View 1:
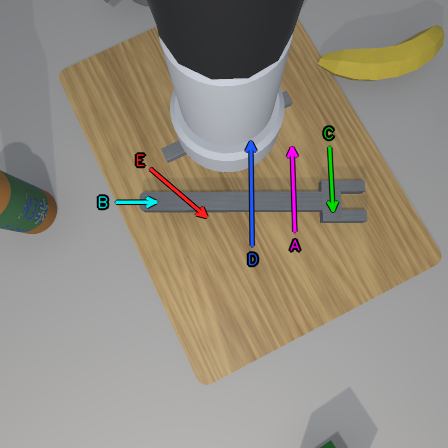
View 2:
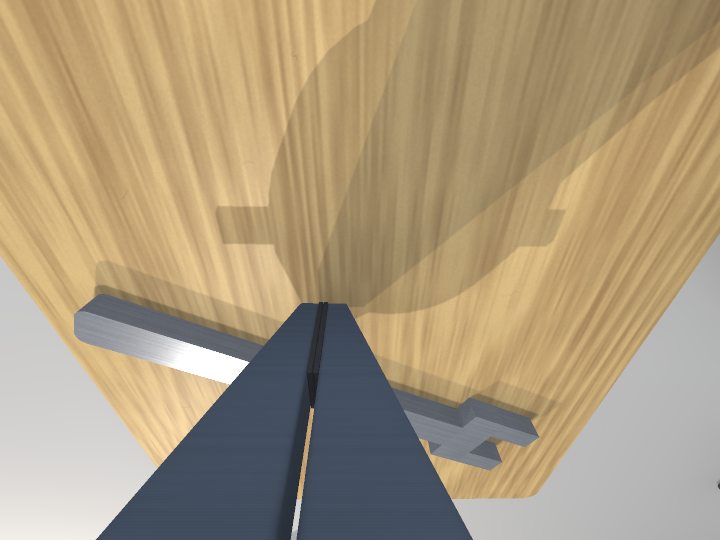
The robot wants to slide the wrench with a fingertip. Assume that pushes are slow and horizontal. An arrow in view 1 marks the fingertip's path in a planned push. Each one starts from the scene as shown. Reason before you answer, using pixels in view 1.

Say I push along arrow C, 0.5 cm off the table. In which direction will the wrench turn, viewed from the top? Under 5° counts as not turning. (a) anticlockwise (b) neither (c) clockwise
Center of mass: (261, 202)
Path: (329, 147) to (332, 210)
Looking along the push, its line passes 6.3 cm left of the center of mass.
Pushing on the left turns it clockwise.
Answer: c

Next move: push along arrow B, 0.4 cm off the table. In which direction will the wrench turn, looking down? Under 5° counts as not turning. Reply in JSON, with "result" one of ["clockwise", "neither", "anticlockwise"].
Center of mass: (261, 202)
Path: (116, 202) to (155, 202)
The line of the push goes through the center of mass.
That leaves almost no lever to turn it.
Answer: {"result": "neither"}
